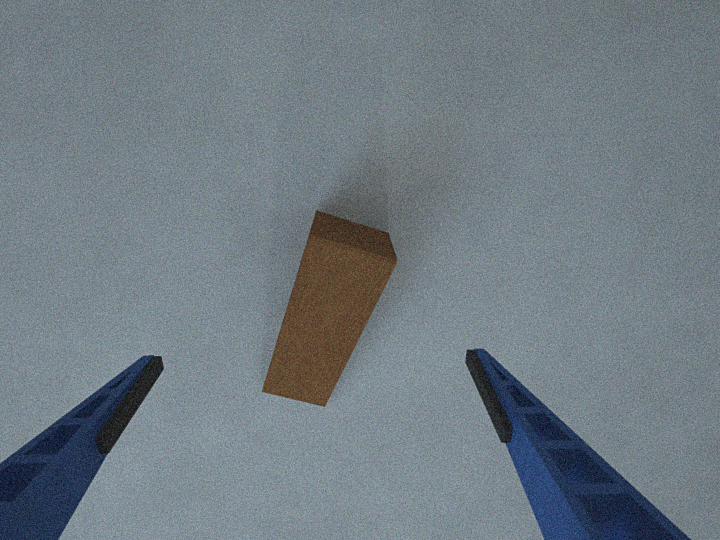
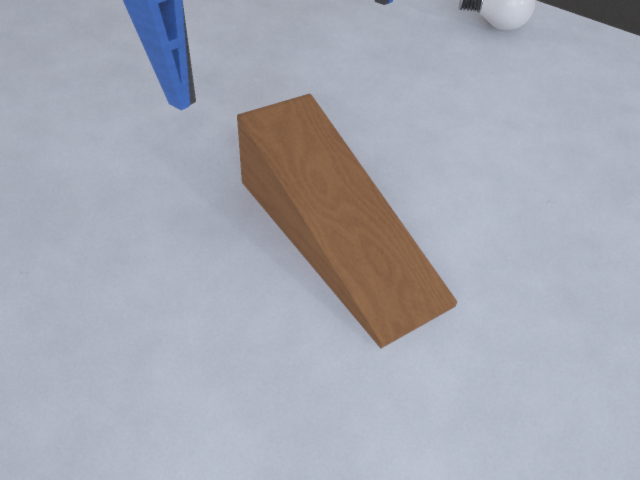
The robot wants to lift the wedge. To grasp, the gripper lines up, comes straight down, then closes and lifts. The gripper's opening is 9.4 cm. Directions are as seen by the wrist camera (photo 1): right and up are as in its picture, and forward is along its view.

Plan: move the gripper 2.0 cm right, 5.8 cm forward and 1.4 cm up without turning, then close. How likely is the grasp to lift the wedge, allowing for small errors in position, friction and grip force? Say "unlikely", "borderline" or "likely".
likely

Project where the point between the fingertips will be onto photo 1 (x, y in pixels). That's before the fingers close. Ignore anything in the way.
(374, 300)

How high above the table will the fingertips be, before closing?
1.4 cm
